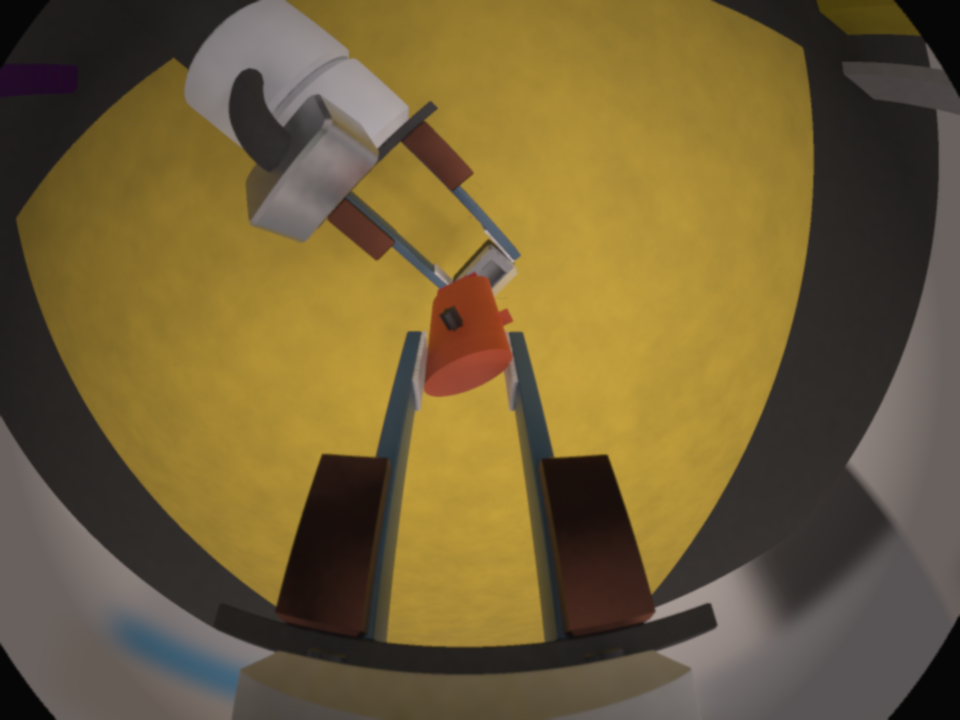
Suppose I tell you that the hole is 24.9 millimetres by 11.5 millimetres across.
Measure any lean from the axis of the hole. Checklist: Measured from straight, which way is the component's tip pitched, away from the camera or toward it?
The tip is pitched 3° away from the camera.
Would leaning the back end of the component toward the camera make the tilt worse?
Yes
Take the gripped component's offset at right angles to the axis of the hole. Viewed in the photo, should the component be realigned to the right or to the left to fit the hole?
Right
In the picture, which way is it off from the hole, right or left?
left
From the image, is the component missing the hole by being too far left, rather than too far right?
Yes
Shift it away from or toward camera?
Away
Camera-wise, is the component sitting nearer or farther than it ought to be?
nearer
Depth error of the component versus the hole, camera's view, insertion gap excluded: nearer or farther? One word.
nearer
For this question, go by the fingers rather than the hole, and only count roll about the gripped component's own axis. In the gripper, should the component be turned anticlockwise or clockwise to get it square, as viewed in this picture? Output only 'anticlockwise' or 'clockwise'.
clockwise
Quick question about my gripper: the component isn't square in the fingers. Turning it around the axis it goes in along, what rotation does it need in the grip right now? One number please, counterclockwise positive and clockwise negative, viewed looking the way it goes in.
-27°
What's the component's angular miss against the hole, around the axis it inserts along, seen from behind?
23 degrees clockwise
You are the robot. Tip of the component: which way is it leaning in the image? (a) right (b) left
b
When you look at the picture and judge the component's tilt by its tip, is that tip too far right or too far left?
The tip is too far left.
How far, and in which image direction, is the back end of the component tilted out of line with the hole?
3° to the right
